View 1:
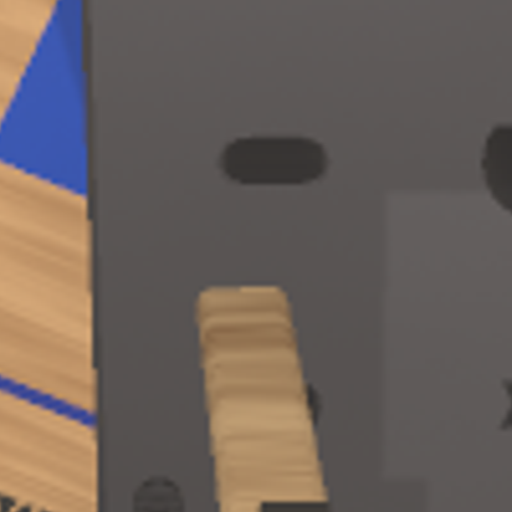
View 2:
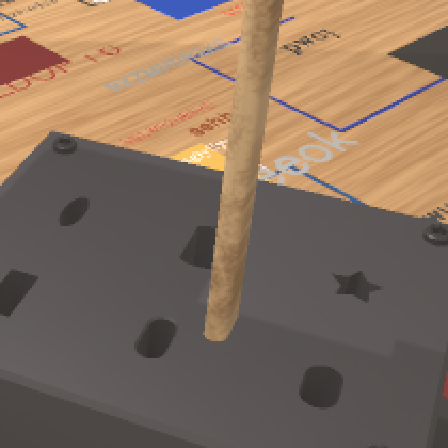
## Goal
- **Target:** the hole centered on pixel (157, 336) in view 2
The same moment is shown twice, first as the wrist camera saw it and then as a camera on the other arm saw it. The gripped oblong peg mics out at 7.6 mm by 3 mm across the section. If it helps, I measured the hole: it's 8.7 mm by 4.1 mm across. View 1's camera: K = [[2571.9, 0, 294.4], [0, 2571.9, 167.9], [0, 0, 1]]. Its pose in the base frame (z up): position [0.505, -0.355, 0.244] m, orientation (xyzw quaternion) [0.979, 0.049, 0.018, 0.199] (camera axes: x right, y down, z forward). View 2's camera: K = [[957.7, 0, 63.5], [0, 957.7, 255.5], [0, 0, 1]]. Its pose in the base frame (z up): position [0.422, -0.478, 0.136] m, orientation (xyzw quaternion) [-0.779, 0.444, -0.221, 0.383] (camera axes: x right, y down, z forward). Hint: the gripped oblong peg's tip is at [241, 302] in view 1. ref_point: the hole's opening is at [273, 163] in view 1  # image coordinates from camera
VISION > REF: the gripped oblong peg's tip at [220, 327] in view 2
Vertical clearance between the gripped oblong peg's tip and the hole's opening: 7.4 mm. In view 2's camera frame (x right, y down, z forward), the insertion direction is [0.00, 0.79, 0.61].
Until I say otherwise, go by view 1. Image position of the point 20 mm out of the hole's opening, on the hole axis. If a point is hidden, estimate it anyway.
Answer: [275, 264]
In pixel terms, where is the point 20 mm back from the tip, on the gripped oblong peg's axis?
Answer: [259, 413]
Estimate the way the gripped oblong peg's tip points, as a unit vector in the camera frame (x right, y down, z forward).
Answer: [-0.08, -0.37, 0.92]
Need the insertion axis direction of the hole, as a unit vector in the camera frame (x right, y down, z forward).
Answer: [-0.02, -0.39, 0.92]
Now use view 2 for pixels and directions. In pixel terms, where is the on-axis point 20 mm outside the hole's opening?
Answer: [166, 220]
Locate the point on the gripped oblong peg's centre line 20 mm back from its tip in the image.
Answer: [238, 194]
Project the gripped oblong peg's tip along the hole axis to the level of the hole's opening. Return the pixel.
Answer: [215, 368]
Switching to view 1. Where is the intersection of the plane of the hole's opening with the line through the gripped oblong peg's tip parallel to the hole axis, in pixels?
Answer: [242, 263]
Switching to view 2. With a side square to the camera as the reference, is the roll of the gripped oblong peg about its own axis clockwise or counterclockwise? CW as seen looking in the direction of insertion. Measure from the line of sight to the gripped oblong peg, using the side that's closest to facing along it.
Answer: Clockwise
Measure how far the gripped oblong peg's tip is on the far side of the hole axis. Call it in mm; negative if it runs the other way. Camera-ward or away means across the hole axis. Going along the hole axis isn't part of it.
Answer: -5.0
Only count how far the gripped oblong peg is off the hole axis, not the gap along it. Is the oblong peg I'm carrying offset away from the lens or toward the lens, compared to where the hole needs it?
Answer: It's offset toward the lens.
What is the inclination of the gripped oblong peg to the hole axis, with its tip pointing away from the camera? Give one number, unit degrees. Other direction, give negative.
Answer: -4
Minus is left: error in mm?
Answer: 8.3 mm
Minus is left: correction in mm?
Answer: -8.3 mm
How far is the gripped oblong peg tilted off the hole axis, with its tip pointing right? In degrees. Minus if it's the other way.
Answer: 0
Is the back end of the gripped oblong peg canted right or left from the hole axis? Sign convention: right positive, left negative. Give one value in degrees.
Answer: 0
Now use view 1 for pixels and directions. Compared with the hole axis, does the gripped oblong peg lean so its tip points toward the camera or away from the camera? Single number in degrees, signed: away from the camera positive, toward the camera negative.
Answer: 1
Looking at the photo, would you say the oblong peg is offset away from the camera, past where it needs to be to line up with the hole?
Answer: Yes
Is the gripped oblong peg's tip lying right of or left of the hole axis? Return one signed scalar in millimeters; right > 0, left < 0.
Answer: -2.7
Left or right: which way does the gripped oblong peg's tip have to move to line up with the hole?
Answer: Right
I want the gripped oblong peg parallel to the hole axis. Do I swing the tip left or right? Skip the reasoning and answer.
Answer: Right
